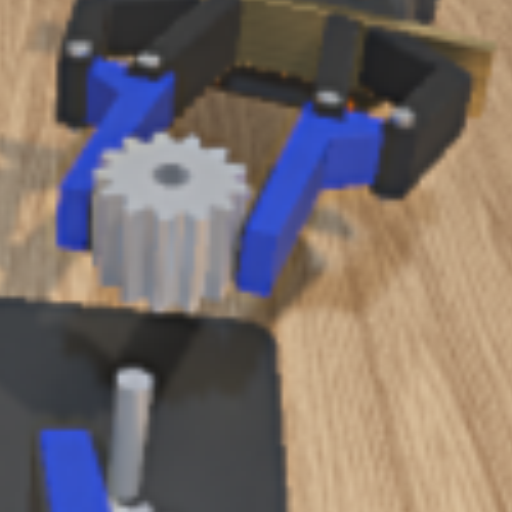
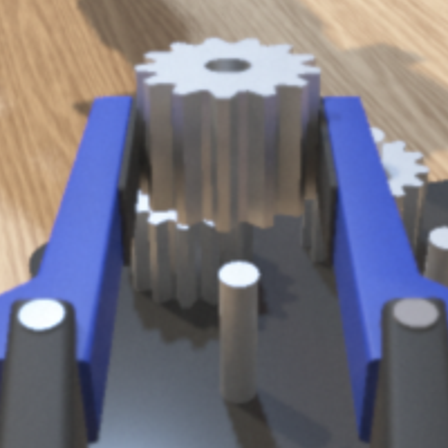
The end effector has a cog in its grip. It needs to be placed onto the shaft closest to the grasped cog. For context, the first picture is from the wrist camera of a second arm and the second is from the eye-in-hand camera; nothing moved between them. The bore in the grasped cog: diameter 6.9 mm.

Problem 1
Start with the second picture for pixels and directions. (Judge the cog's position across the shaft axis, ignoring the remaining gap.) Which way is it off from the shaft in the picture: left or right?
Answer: Left

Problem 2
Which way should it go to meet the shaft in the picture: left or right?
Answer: Right

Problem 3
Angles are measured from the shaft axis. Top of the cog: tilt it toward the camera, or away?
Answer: Toward

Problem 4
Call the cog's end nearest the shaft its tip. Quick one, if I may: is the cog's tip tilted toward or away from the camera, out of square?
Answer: Toward

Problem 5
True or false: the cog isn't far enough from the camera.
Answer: True
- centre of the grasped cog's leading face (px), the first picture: (165, 265)
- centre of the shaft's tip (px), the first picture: (134, 380)
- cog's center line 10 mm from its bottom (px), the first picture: (168, 221)
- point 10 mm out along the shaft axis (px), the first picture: (139, 335)
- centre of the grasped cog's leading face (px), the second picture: (228, 190)
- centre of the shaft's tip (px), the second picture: (238, 274)
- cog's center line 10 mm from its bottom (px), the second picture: (228, 128)
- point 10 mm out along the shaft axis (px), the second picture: (239, 224)
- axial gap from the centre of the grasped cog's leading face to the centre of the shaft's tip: 21.3 mm
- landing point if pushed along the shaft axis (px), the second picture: (229, 301)
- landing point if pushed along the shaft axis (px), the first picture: (154, 361)

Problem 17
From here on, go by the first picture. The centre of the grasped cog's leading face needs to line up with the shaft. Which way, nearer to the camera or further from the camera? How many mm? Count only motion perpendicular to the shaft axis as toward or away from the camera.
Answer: nearer, 6.6 mm

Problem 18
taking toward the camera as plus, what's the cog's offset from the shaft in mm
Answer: -6.6 mm
